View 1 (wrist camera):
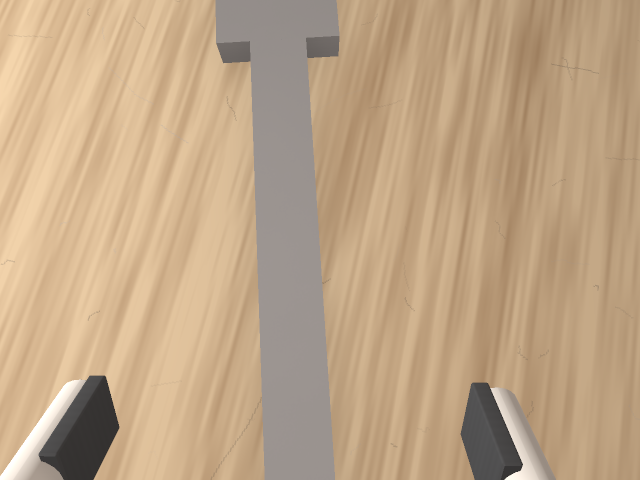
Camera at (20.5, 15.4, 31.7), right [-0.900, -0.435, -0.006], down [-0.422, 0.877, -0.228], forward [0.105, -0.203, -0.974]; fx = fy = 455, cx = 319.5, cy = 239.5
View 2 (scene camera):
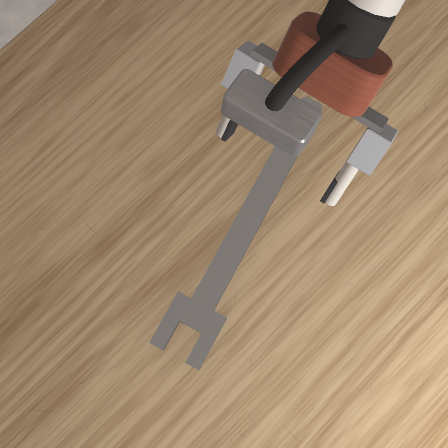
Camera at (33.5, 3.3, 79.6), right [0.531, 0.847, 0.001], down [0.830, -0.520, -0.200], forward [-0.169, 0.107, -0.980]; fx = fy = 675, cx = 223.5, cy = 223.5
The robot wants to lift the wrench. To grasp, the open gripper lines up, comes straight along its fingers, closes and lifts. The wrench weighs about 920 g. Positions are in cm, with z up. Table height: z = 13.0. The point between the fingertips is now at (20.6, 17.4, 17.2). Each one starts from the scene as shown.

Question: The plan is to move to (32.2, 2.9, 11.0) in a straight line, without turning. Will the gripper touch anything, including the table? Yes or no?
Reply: Yes

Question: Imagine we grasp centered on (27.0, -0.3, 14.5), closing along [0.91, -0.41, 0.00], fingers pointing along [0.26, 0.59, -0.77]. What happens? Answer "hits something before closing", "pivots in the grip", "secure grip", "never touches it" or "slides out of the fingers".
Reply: slides out of the fingers

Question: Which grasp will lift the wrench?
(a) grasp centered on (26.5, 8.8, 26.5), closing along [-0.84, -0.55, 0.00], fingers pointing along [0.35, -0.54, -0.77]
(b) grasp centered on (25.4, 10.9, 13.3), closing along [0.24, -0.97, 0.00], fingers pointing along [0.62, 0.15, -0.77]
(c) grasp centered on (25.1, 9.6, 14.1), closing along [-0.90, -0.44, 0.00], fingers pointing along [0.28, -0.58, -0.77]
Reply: (c)

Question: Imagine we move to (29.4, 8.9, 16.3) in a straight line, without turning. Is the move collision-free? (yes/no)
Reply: yes

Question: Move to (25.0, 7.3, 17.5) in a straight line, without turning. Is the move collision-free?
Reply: Yes.

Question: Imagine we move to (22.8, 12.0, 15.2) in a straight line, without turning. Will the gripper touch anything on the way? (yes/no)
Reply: no
